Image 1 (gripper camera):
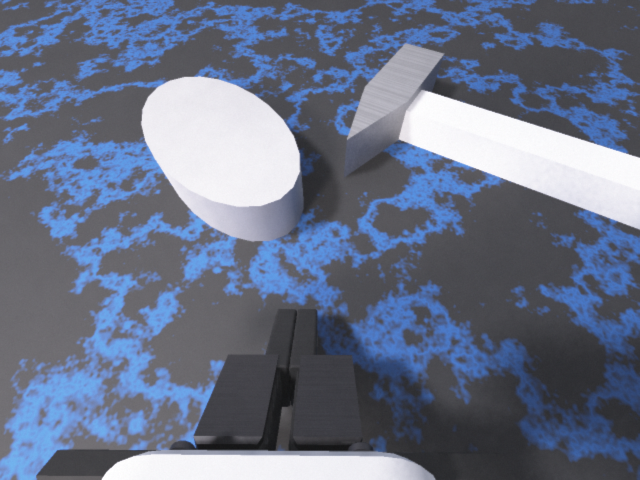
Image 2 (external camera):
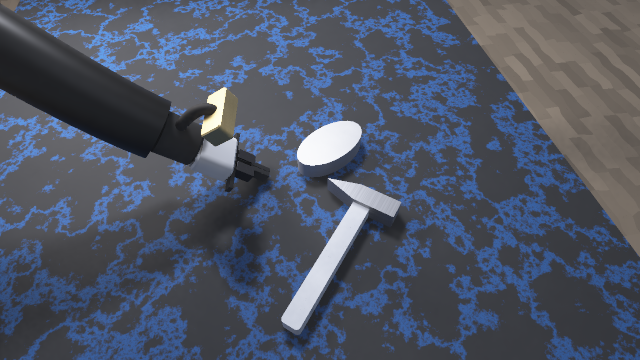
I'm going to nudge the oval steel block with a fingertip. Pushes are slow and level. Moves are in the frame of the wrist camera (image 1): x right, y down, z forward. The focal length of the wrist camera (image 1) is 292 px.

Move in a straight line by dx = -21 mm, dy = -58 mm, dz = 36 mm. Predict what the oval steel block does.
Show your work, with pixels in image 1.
The push goes from [297, 326] to [262, 190].
In image 1, it goes mostly up.
The center of mass is at [223, 151]. Projected to the push's height, it's at [226, 158].
The push's line passes right of the center of mass.
Pushing up, right of the center of mass, turns it counterclockwise.
Answer: It slides, and turns counterclockwise by about 5° (seen from above).
